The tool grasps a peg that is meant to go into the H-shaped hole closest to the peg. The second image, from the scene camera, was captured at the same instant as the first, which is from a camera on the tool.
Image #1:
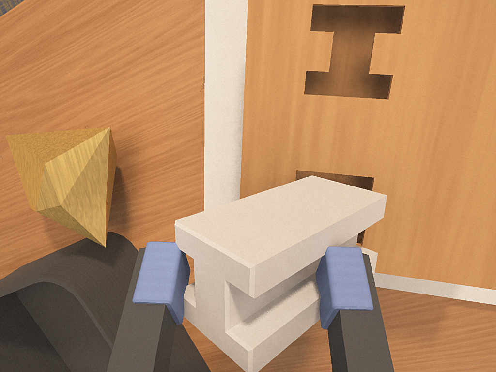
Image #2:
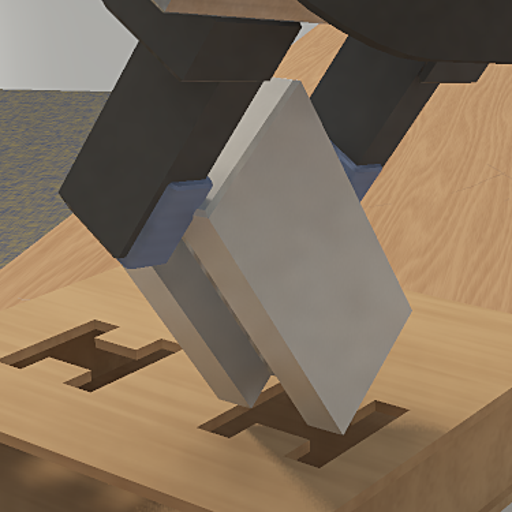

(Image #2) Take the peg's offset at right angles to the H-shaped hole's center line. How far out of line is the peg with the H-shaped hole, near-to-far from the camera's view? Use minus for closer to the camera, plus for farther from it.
+3.9 mm
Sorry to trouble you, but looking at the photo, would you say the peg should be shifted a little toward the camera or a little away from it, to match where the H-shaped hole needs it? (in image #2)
toward
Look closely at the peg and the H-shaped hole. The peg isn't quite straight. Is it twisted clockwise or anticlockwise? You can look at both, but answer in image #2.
anticlockwise
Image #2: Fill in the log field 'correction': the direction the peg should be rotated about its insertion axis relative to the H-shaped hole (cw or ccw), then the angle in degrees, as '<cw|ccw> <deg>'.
cw 1.8
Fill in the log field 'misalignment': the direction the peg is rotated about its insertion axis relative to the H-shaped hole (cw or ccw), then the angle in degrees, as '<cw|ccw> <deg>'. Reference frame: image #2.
ccw 1.8
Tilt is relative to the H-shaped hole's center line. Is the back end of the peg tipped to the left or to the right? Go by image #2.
left
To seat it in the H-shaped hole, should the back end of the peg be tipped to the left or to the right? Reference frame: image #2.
right
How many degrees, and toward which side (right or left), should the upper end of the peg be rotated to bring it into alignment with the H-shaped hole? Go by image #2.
19.4° to the right
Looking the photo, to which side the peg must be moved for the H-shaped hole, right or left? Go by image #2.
Left
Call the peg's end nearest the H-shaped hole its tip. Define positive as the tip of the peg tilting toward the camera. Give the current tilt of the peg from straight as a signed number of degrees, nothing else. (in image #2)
-29.0
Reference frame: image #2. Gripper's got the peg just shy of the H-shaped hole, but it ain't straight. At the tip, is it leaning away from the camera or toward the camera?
Away
